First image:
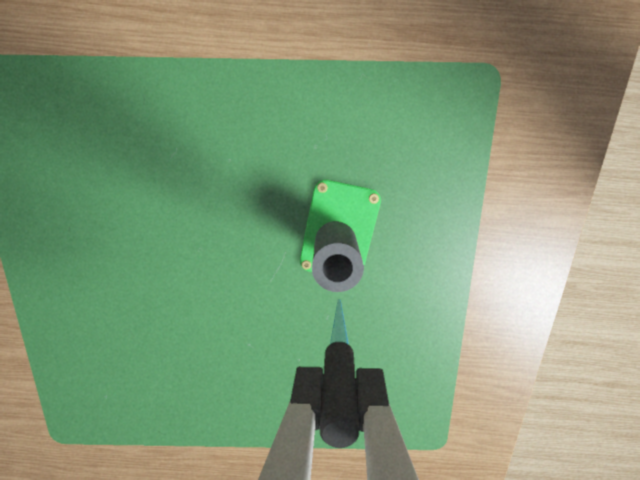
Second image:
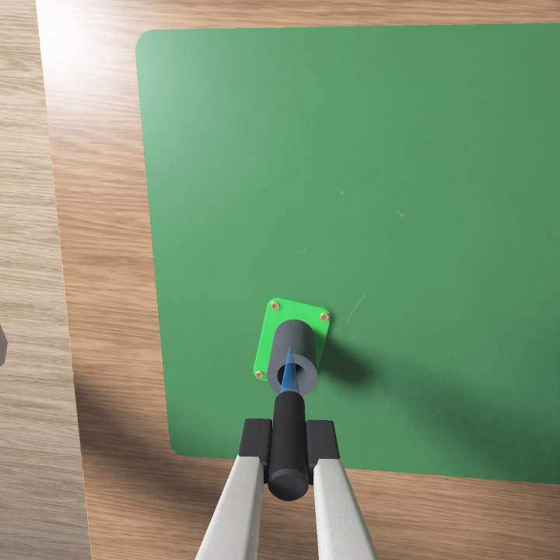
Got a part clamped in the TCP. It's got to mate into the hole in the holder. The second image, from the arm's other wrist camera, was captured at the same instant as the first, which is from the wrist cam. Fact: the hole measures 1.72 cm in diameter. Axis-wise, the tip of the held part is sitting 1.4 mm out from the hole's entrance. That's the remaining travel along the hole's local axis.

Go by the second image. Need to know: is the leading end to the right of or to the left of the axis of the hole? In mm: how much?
1.9 mm left
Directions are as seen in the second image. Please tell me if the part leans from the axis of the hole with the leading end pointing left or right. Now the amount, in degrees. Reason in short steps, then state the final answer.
Leading end at [290, 347]
50 mm back along its center line: [289, 404]
If it were straight, that would be at [285, 403]
The difference has a component of 3.6 px right
At about 2.42 px/mm, that's 3.6 / 2.42 = 1.5 mm
Its back end leans asin(1.5 / 50) = 2° that way, so its leading end points left
=> 2 degrees left
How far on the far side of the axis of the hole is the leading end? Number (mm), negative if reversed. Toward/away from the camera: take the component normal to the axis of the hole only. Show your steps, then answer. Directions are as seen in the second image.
The second image: leading end at [290, 347], hole at [291, 376]
The first image: leading end at [339, 300], hole at [337, 268]
Let g be the gap along the axis, d the offset away from the second image's camera, and s the offset to the right in the second image
s ≈ -1.9 mm
In the second image it looks -15.3 mm out along the axis: 0.53 g + 0.85 d + 0.01 s = -15.3
In the first image it looks 18.1 mm out along the axis: 0.38 g - 0.92 d - 0.12 s = 18.1
Solving: g = 1.4 mm, d = -18.8 mm
=> -18.8
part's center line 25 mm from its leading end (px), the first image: [339, 323]
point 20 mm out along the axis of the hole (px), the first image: [338, 283]
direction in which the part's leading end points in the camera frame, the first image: [0.03, -0.27, 0.96]
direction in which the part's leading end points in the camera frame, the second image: [0.05, -0.29, 0.96]
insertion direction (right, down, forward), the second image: [0.08, -0.28, 0.96]
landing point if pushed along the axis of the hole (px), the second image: [290, 346]
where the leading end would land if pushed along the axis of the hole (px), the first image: [339, 299]
